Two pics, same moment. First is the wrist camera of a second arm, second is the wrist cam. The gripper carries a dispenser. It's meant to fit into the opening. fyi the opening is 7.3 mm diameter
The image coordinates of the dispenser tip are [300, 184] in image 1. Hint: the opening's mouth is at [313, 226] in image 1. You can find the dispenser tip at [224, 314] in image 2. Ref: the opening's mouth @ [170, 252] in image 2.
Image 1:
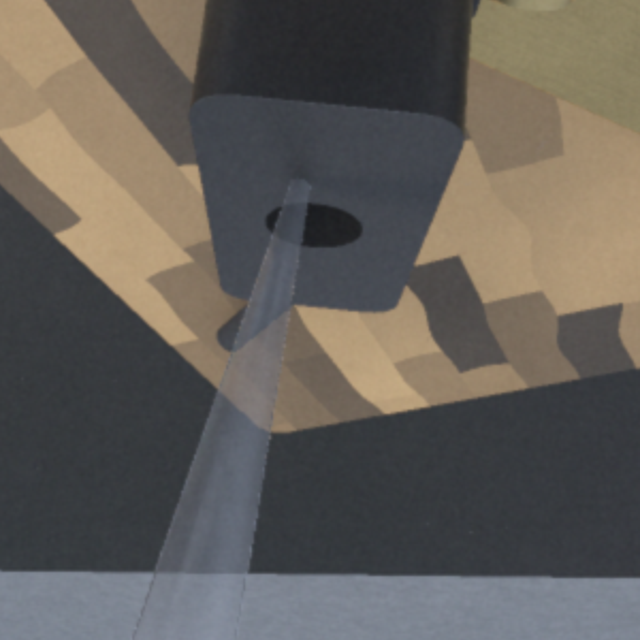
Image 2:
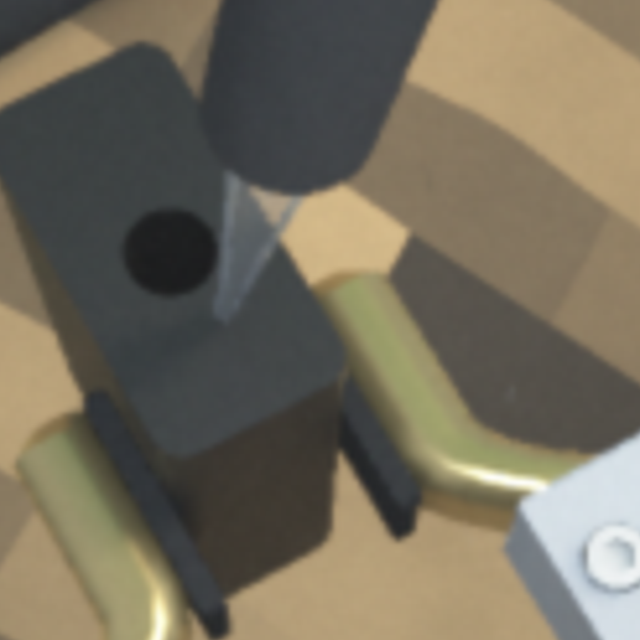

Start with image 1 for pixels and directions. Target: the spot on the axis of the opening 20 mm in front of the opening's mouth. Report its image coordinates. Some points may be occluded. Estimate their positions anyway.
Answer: [285, 492]

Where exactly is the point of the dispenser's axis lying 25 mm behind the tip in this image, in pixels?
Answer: [207, 552]

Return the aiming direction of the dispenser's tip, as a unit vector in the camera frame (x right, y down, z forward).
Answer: [0.22, -0.93, 0.29]

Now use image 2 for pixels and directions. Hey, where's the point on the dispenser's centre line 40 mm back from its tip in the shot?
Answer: [297, 89]

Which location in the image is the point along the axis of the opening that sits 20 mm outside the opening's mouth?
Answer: [152, 145]

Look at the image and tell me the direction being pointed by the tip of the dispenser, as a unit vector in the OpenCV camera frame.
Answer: [-0.20, 0.24, 0.95]

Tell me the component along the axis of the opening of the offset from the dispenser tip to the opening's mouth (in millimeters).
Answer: 0.2 mm

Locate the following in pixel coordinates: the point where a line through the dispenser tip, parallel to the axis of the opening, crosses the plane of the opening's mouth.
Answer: [224, 315]

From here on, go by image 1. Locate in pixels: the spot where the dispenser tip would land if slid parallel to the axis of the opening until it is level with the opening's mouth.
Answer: [301, 181]

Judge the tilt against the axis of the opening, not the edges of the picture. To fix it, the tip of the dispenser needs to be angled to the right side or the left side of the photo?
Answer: It needs to be angled to the left side.

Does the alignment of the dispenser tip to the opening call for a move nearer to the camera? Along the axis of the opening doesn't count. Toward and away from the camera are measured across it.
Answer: No

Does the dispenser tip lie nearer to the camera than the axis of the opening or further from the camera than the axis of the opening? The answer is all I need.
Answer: Nearer

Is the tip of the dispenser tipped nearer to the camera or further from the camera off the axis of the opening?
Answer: Further

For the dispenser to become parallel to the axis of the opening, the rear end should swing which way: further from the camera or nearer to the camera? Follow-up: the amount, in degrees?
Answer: Further, 4.0°

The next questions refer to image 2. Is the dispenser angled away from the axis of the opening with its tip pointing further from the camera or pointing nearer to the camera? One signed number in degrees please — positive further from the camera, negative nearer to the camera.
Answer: 1.3

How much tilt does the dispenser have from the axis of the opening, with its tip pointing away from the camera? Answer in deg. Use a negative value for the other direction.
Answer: 1.3
